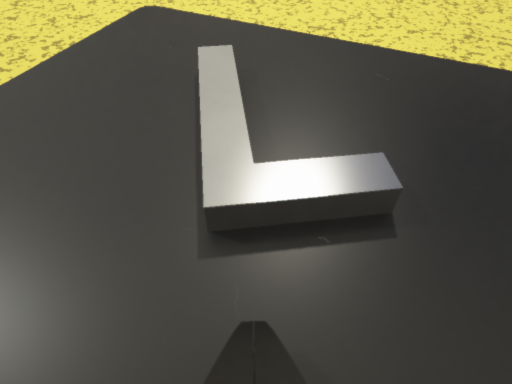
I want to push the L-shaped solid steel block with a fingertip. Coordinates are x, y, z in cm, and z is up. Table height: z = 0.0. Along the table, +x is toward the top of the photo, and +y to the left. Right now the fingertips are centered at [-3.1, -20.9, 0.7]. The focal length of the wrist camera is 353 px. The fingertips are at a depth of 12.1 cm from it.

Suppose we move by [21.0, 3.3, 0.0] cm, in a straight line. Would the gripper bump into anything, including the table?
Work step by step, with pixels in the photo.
Path of the gripper's tip: [253, 339] to [210, 54]
Height above the table: 0.7 cm to 0.7 cm
After 4.9 cm, a finger hits the L-shaped solid steel block at [226, 210].
Answer: Yes

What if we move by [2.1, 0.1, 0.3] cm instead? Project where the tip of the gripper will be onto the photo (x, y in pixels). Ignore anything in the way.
[250, 279]

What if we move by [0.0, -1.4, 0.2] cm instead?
[293, 337]
